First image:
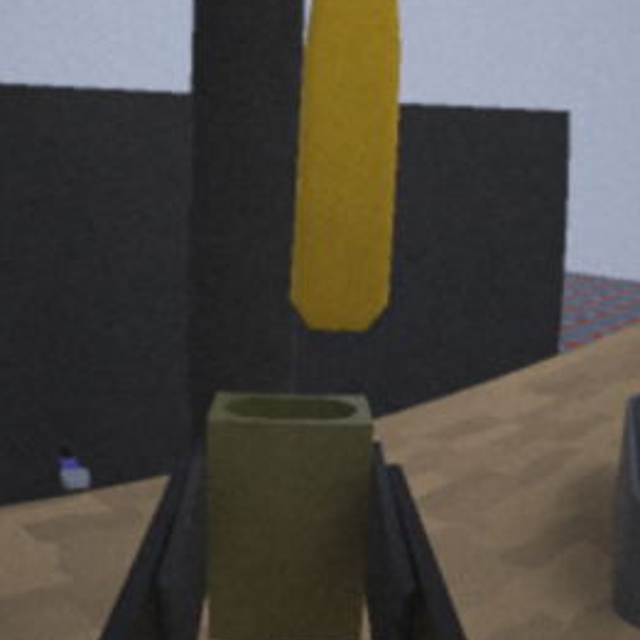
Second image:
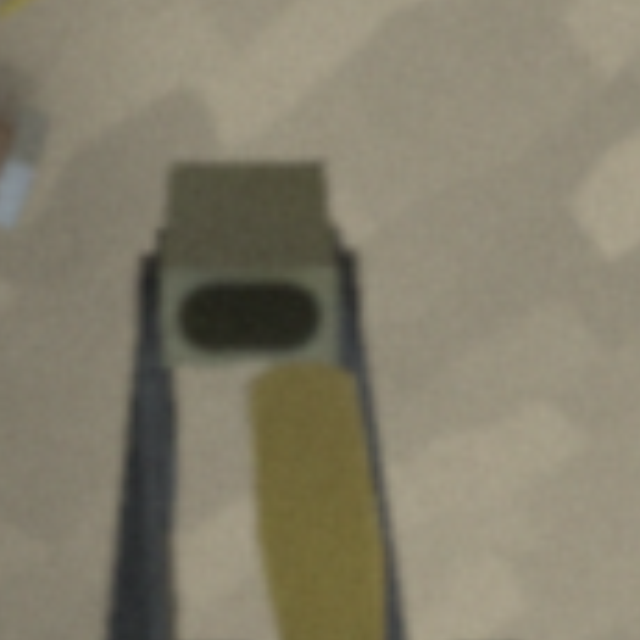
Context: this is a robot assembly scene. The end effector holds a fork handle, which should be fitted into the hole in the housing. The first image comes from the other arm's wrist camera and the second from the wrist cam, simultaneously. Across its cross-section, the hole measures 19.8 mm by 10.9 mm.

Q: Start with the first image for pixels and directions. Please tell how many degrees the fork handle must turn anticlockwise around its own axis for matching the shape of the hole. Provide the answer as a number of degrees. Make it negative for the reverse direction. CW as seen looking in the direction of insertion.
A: 0

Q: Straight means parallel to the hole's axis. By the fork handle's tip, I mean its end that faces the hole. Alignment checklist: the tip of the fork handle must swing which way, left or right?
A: right

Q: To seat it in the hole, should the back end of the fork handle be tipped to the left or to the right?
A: left

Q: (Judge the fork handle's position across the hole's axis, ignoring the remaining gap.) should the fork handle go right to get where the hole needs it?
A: no

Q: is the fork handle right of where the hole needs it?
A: yes
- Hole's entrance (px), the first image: (290, 408)
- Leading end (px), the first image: (337, 327)
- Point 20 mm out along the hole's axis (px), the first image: (294, 277)
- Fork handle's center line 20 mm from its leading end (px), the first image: (345, 190)
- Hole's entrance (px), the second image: (249, 318)
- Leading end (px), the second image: (299, 372)
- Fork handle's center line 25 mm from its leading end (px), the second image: (311, 477)
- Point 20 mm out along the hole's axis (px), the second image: (249, 389)
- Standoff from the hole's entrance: 13.0 mm
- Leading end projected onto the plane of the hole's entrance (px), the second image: (296, 327)
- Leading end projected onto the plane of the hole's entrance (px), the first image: (334, 412)
